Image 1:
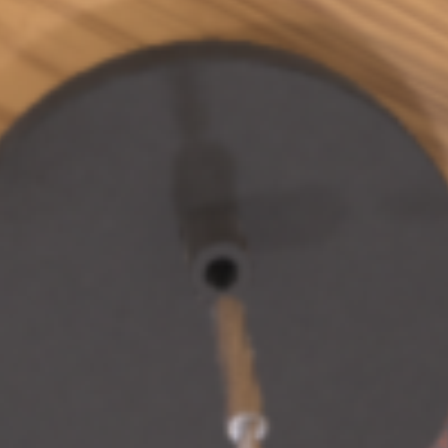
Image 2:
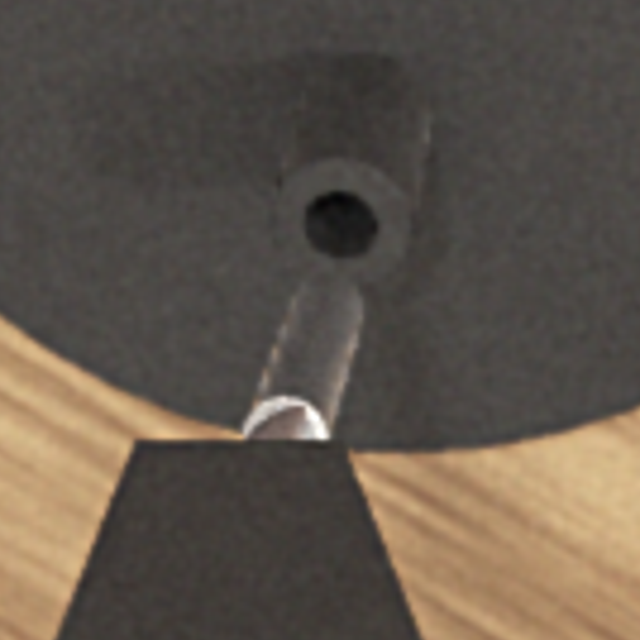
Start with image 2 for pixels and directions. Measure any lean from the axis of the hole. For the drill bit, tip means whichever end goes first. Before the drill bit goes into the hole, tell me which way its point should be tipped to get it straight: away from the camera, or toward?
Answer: Toward

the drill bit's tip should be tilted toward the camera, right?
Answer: yes

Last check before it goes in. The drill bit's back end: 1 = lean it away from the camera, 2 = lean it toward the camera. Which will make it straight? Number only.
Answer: 1

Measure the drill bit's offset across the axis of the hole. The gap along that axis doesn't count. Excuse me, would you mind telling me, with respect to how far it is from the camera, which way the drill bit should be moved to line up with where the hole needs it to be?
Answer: Farther from the camera

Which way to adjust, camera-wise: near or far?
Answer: Far.
